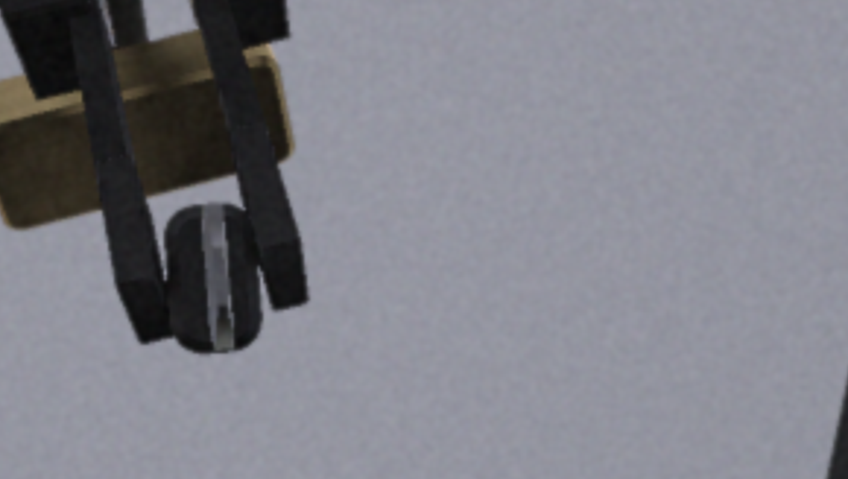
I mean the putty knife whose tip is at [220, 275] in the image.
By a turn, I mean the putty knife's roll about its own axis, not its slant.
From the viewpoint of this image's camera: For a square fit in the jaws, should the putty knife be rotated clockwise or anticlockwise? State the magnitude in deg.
9 degrees anticlockwise
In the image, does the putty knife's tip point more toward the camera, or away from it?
Toward
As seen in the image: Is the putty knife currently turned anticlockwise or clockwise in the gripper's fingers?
Clockwise
